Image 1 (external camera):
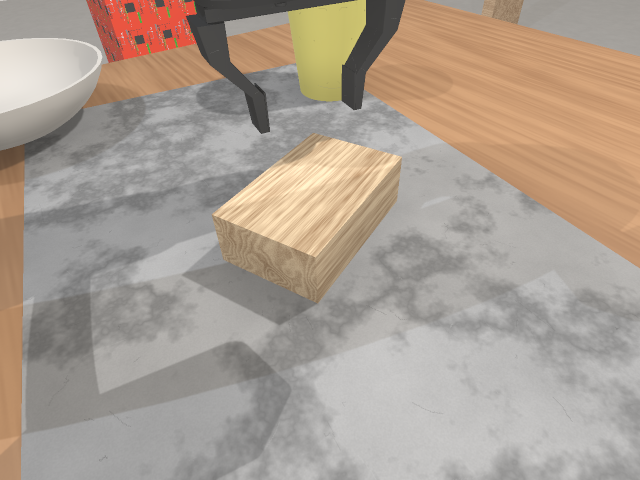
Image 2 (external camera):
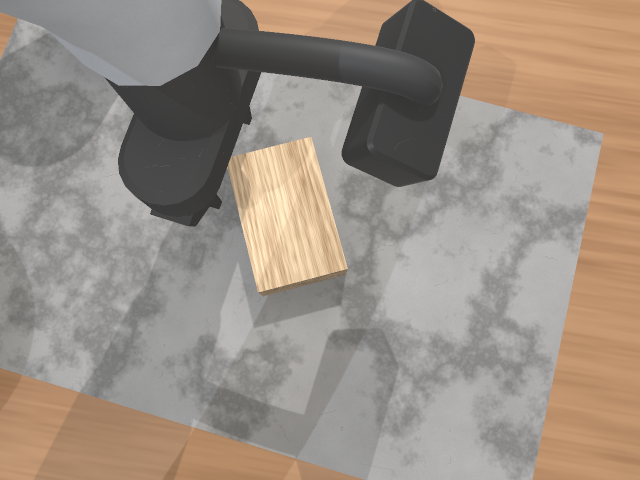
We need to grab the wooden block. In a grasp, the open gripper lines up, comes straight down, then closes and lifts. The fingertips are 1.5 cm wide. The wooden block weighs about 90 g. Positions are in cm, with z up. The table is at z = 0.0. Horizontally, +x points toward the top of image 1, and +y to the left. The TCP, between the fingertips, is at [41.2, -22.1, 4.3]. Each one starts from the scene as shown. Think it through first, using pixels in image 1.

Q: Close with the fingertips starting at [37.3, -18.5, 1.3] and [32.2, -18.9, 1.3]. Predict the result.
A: Open fingertips: [241, 202] and [237, 269]
Their height above the table: 1.3 cm
Way in: clear.
The fingers overlap it by 1.7 cm from their tips.
They meet a corner or a slope.
That's too steep for friction to hold.
Answer: It slips out as the fingers close.

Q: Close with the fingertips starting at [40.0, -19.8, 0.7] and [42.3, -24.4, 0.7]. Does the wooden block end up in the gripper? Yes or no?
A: Open fingertips: [272, 181] and [346, 159]
Their height above the table: 0.7 cm
Way in: clear.
The fingers overlap it by 2.2 cm from their tips.
They meet a corner or a slope.
That's too steep for friction to hold.
Answer: No
